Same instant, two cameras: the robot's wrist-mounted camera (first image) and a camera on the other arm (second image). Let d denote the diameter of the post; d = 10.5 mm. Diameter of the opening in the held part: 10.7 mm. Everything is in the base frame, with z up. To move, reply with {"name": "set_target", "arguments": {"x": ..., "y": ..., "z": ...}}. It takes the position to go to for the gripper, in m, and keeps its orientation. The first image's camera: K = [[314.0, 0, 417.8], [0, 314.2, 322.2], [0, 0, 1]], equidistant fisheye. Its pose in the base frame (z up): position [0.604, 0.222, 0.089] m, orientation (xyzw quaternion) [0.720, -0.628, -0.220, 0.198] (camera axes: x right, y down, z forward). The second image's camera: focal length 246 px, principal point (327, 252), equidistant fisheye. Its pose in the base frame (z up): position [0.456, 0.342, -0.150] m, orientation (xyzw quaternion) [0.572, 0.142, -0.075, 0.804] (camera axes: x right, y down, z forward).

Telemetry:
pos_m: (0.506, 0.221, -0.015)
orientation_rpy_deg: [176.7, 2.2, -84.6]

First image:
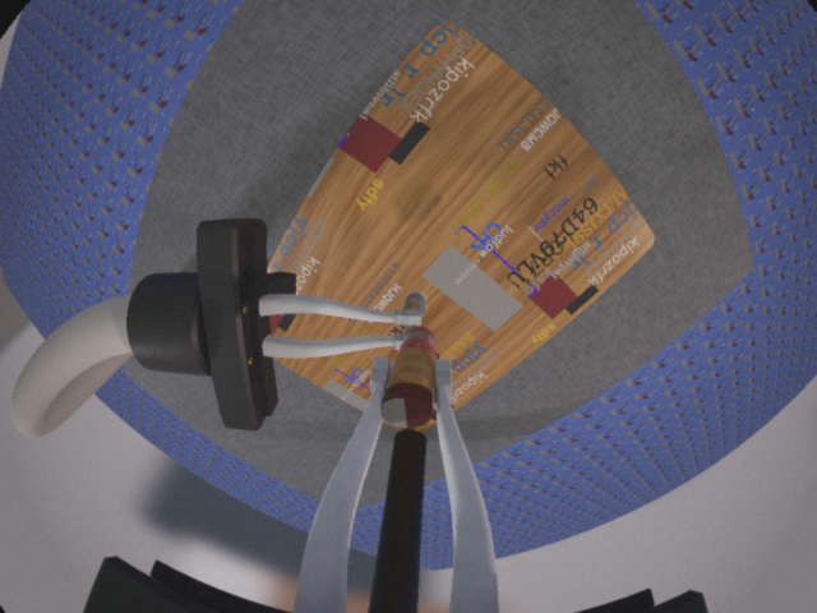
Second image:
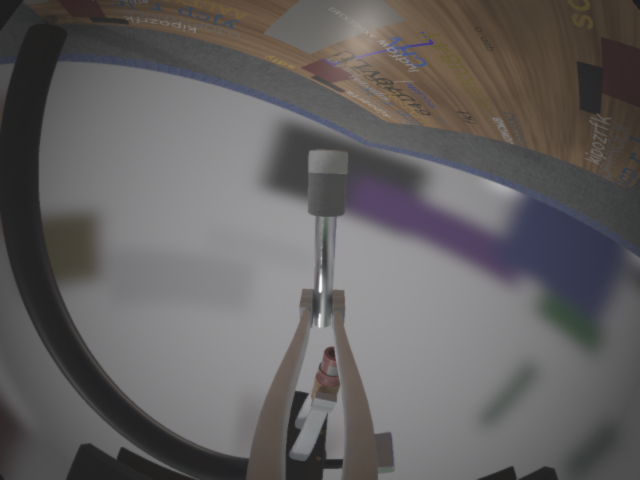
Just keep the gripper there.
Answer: {"name": "set_target", "arguments": {"x": 0.506, "y": 0.221, "z": -0.015}}
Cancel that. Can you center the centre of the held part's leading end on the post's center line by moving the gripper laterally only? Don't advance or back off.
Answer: {"name": "set_target", "arguments": {"x": 0.496, "y": 0.226, "z": -0.012}}
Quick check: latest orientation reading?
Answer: [176.7, 2.2, -84.6]
